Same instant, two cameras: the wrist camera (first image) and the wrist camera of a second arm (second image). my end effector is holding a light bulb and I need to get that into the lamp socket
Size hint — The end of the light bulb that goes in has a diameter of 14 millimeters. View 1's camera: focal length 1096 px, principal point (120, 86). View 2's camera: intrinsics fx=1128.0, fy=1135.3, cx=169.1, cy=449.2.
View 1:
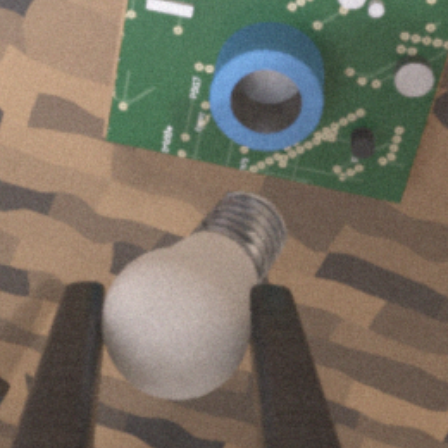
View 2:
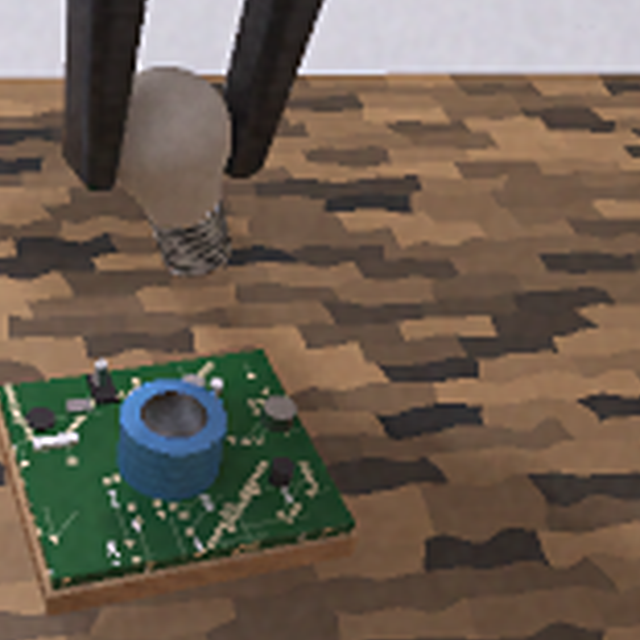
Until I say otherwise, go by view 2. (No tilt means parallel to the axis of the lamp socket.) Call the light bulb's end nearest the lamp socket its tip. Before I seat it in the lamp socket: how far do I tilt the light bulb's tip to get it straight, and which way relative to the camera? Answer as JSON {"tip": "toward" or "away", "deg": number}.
{"tip": "toward", "deg": 12}
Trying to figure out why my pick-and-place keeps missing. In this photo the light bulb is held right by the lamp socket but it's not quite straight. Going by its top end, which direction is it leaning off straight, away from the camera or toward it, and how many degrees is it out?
Toward the camera, 12°
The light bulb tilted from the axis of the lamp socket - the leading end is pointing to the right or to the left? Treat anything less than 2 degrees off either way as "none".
Right
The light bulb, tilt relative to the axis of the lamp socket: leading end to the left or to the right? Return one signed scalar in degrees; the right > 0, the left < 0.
16
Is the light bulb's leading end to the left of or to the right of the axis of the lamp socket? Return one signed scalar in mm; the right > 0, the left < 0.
0.5
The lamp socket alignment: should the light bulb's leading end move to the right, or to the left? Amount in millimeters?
0.5 mm left
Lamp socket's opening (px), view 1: (265, 102)
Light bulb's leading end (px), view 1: (251, 223)
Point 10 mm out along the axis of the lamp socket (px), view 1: (263, 125)
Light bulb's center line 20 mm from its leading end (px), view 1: (201, 290)
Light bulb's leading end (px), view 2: (196, 252)
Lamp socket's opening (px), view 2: (174, 414)
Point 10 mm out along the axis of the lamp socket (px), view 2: (178, 380)
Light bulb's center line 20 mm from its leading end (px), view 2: (175, 174)
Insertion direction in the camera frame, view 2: [-0.09, 0.69, 0.72]
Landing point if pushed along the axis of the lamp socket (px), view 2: (176, 417)
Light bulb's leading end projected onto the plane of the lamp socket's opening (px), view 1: (265, 106)
